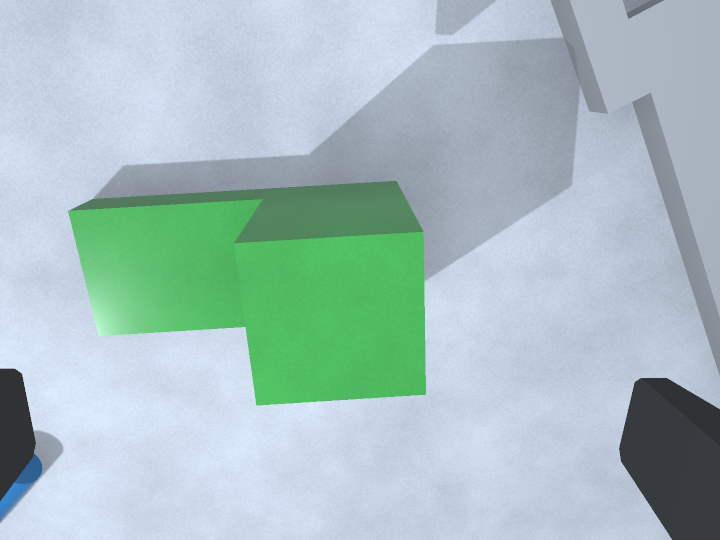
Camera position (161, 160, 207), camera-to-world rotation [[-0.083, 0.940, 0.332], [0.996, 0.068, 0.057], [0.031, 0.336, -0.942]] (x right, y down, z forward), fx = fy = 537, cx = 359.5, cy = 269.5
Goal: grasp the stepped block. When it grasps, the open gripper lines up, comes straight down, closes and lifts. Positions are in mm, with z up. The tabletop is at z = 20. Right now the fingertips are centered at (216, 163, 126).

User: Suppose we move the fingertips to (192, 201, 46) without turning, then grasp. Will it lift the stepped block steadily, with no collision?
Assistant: No.

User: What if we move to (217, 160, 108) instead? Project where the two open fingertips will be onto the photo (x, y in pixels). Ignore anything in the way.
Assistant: (61, 359) and (567, 367)
